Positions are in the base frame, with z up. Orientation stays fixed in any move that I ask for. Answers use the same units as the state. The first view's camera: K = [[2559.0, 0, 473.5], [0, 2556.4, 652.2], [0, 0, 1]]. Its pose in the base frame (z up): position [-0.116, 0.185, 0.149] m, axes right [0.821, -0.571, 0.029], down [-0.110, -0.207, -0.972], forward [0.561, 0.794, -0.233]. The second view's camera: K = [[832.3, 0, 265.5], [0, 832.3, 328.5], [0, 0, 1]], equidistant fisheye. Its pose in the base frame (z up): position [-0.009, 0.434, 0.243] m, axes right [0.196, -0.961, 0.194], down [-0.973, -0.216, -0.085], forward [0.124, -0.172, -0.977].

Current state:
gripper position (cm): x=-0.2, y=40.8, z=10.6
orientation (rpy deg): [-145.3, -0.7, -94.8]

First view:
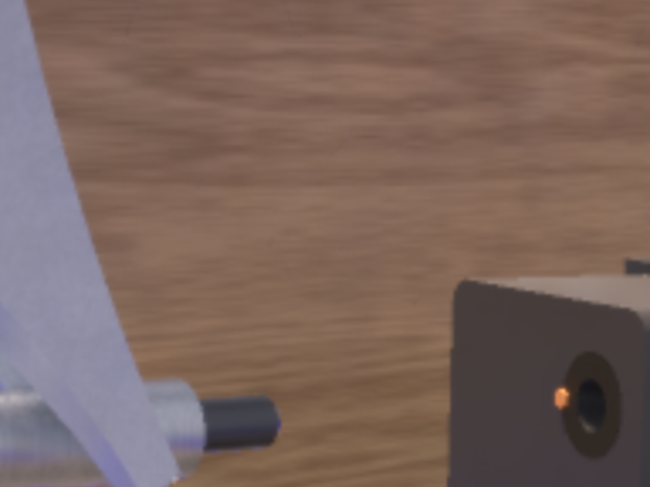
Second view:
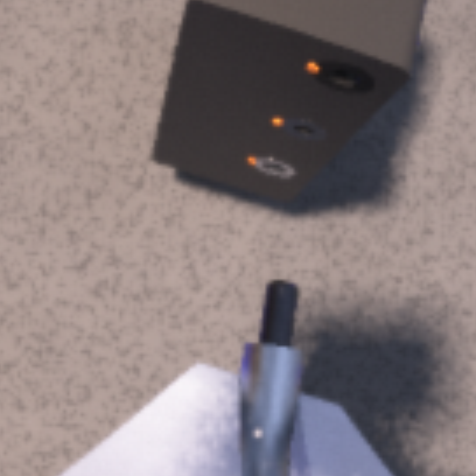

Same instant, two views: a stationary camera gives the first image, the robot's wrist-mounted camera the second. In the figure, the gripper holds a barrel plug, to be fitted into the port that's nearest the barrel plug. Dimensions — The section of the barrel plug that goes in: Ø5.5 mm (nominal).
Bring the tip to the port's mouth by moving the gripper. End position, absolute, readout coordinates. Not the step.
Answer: x=3.7, y=40.5, z=10.6

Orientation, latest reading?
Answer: [-145.3, -0.7, -94.8]
